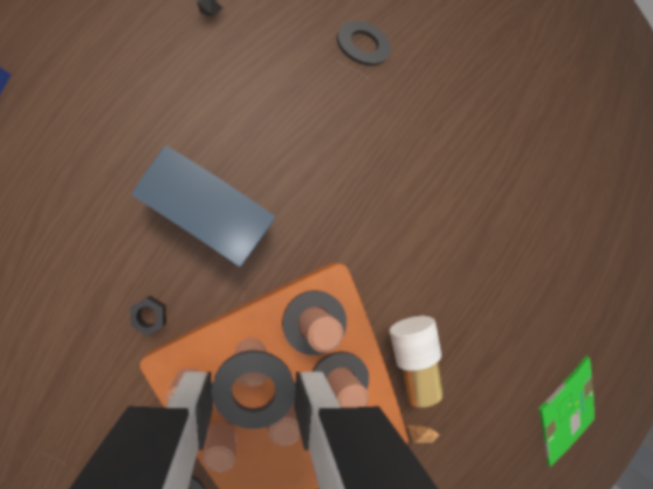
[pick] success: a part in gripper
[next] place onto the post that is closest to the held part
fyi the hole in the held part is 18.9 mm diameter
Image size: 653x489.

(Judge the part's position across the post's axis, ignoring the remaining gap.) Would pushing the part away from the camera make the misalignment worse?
Yes
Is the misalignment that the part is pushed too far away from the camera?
Yes
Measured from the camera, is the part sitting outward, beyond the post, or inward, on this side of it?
Outward
